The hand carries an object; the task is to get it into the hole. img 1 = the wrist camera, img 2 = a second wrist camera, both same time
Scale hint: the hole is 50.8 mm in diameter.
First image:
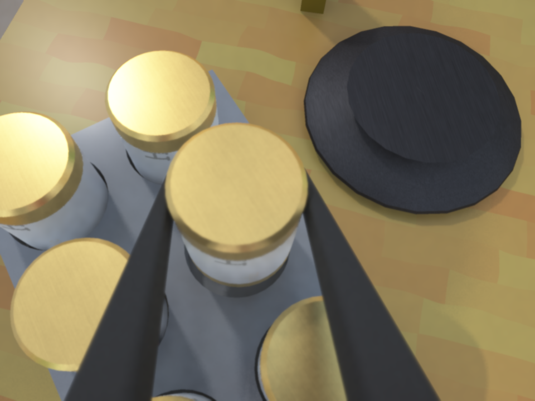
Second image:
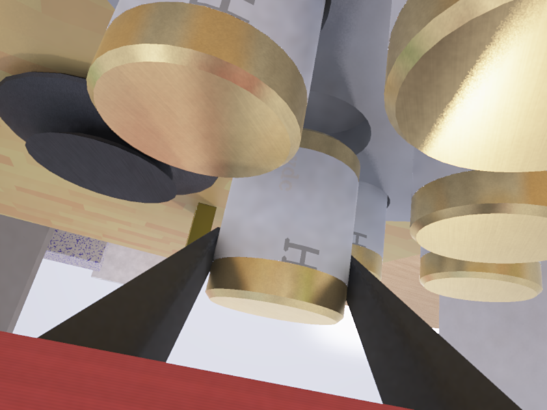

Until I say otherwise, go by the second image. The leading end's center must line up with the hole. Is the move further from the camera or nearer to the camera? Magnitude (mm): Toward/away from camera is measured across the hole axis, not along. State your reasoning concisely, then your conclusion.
The second image: leading end at (299, 158), hole at (307, 131)
The first image: leading end at (239, 235), hole at (237, 244)
Let g be the gap along the axis, d the offset away from the second image's camera, and s the offset to the right in the second image
s ≈ -1.2 mm
In the second image it looks 10.9 mm out along the axis: 0.84 g + 0.55 d = 10.9
In the first image it looks 3.9 mm out along the axis: 0.28 g + 0.96 d - 0.05 s = 3.9
Solving: g = 12.8 mm, d = 0.3 mm
=> nearer, 0.3 mm
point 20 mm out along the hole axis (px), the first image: (236, 231)
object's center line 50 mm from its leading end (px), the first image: (237, 193)
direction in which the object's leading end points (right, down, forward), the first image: [-0.04, 0.37, 0.93]
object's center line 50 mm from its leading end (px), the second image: (277, 283)
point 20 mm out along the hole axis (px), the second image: (300, 175)
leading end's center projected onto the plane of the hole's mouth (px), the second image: (304, 131)
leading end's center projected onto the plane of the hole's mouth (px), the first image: (240, 243)
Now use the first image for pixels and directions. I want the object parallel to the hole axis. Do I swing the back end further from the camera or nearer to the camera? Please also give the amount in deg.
0°
